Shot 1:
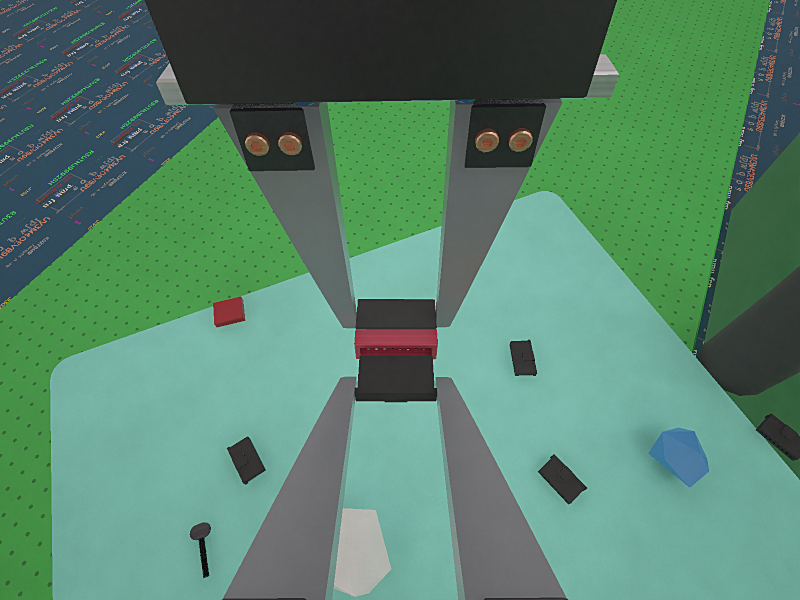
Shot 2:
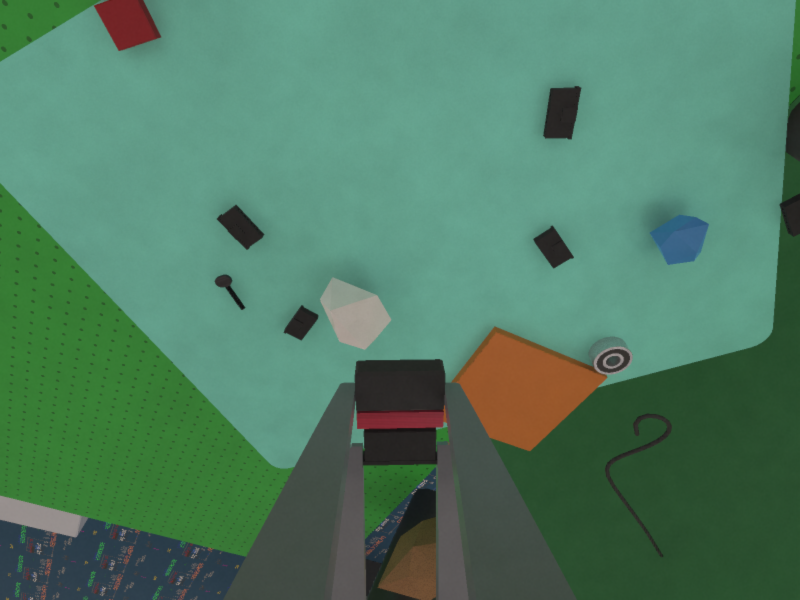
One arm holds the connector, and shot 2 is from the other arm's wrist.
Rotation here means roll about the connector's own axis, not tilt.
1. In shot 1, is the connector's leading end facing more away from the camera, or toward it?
away
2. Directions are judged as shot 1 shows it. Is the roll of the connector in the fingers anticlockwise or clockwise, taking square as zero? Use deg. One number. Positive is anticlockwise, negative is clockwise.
0.0
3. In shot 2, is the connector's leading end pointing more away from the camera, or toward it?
toward
